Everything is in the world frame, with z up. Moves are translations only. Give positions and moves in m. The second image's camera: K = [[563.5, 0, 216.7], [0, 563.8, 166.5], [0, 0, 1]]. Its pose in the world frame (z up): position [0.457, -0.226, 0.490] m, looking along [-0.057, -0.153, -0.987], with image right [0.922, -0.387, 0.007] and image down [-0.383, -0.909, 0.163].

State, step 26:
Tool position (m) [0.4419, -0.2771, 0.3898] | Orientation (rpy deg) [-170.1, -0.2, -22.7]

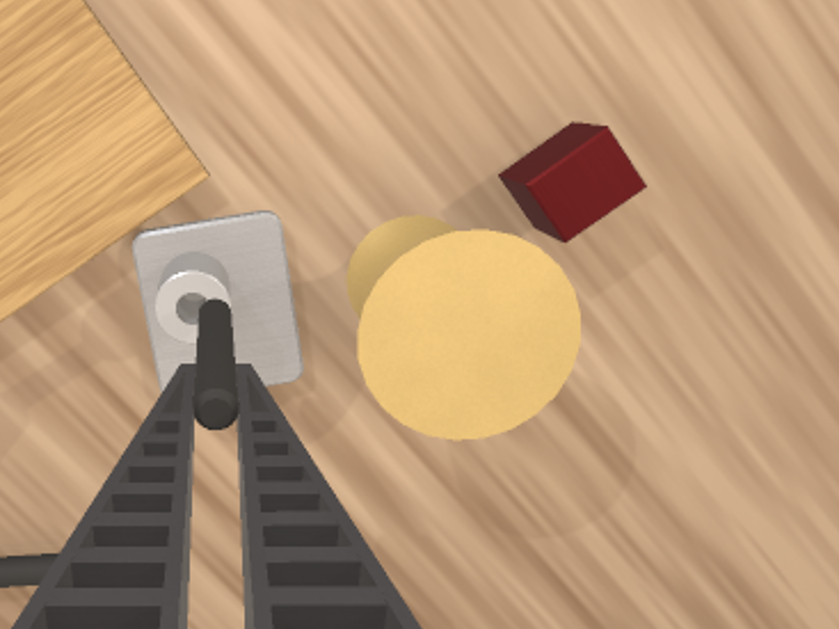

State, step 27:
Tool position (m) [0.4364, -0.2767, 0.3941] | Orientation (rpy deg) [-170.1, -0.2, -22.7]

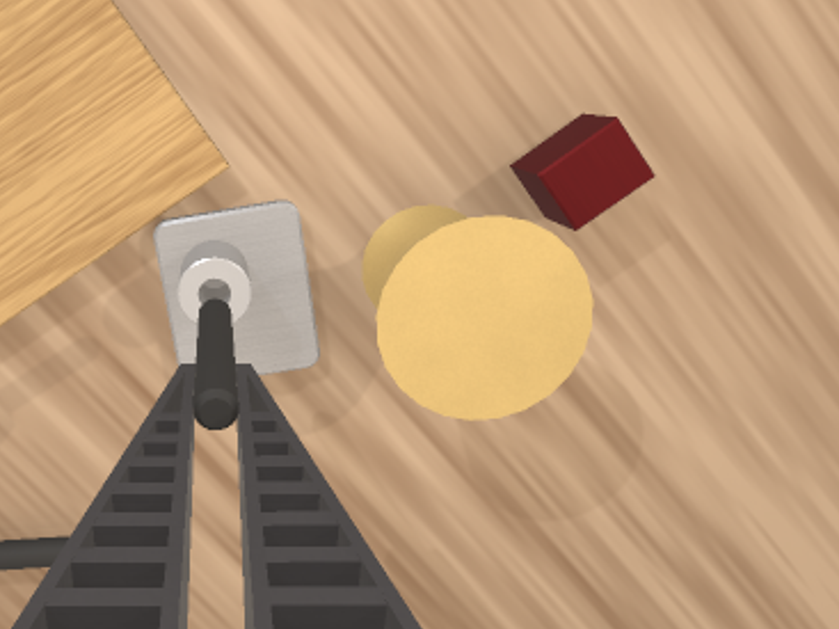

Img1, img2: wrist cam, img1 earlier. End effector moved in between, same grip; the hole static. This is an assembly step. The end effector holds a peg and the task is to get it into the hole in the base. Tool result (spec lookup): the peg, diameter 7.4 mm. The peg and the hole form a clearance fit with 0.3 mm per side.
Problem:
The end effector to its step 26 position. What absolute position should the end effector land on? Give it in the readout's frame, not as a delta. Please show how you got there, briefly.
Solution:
Now at [0.4364, -0.2767, 0.3941]
Move by [0.0055, -0.0004, -0.0043]
x: 0.4364 + 0.0055 = 0.4419
y: -0.2767 - 0.0004 = -0.2771
z: 0.3941 - 0.0043 = 0.3898
Answer: [0.4419, -0.2771, 0.3898]

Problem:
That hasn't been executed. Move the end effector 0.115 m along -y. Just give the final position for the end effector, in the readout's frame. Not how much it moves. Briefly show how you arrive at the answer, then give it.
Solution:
Now at [0.4364, -0.2767, 0.3941]
Move by [0.0000, -0.1150, 0.0000]
x: 0.4364 + 0.0000 = 0.4364
y: -0.2767 - 0.1150 = -0.3917
z: 0.3941 + 0.0000 = 0.3941
Answer: [0.4364, -0.3917, 0.3941]

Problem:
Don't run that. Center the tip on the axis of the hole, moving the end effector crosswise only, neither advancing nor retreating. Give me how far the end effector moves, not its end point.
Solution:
[0.0000, 0.0001, 0.0000]
